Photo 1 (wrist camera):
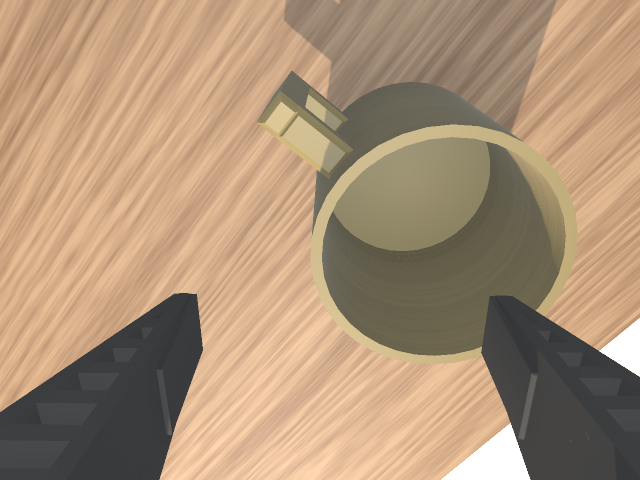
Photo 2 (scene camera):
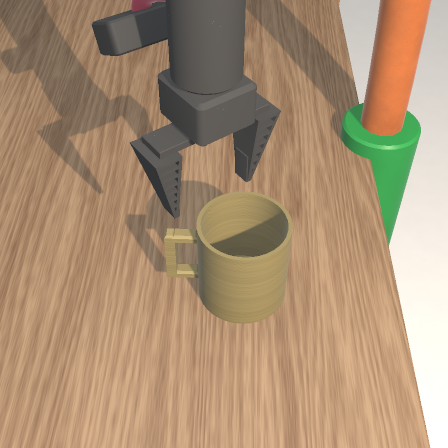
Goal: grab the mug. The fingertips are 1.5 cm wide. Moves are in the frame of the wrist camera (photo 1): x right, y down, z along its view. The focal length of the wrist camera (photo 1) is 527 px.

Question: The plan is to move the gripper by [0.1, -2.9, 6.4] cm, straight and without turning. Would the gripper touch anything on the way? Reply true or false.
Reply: false
